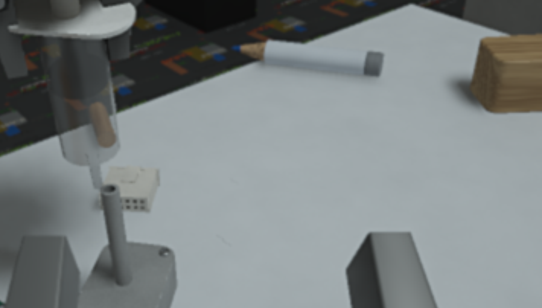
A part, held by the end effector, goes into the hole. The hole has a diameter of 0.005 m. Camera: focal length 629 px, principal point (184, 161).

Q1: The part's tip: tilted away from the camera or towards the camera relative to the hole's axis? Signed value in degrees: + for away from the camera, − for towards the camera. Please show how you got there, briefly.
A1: If it were straight, the part would be seen about 55° from end-on
It's seen about 48° from end-on
Its top leans 55 - 48 = 7° towards the camera, so its tip points away from the camera
Final answer: 7
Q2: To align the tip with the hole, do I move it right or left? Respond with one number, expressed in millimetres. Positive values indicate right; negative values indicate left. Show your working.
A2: Tip at (98, 186), hole at (109, 189)
Gap along the axis ≈ 1.4 mm
Pushed straight in, it lands at (98, 189)
Its miss has a component of 10.7 px left
Scale that way ≈ 2.51 px/mm
Offset = 10.7 / 2.51 = 4.3 mm
Final answer: 4.3
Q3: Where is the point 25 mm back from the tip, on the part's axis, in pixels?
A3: (89, 137)
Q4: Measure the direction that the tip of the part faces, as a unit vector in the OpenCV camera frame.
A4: [0.04, 0.75, 0.66]
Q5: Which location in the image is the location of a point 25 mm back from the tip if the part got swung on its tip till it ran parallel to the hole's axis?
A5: (89, 133)
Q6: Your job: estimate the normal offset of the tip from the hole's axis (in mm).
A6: 4.4
